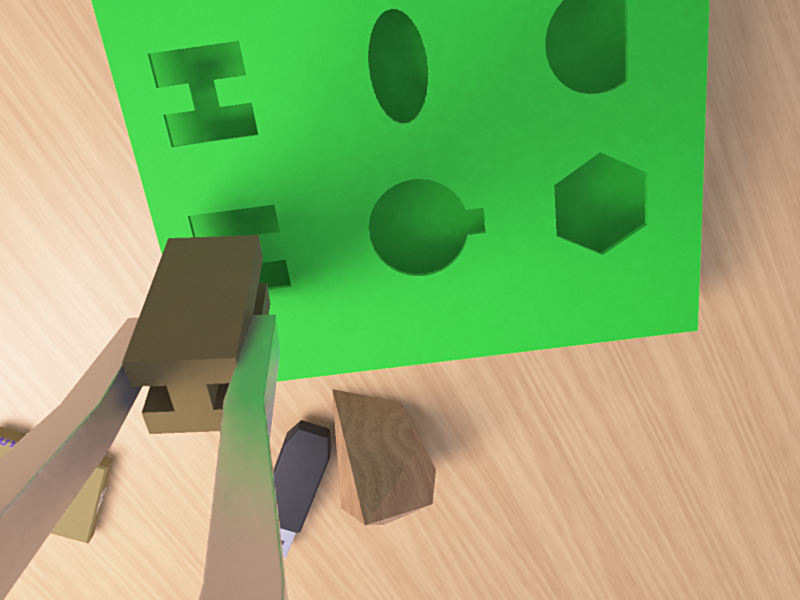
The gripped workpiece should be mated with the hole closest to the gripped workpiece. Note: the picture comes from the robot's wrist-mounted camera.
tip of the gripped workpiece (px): (221, 272)
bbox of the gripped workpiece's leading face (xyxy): [169, 235, 269, 306]
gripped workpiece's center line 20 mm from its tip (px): (207, 328)
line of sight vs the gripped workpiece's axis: 39 degrees
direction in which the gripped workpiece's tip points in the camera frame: [-0.05, -0.64, 0.76]
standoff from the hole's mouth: 6.6 mm
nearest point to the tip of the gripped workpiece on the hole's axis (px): (234, 260)
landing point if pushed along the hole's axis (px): (227, 263)

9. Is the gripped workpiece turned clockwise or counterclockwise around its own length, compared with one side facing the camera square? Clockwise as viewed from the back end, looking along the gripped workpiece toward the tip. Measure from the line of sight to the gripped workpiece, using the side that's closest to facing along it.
counterclockwise

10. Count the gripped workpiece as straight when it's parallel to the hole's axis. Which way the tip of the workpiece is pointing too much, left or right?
It points too much to the left.

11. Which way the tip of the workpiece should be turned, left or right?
It should be turned to the right.

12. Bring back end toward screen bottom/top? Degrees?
Toward screen top, 18°

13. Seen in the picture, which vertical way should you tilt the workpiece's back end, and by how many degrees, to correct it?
Up, 18°

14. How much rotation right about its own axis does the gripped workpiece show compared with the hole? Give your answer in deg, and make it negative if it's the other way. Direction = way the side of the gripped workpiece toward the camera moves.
7

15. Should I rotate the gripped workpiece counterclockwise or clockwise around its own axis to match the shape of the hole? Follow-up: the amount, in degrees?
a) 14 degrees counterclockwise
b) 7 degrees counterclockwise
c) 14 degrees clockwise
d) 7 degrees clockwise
b

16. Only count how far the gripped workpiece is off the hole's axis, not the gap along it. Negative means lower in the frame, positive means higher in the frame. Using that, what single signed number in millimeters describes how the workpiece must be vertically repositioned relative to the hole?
+2.9 mm

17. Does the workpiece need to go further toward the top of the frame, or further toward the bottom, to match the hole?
Further toward the top
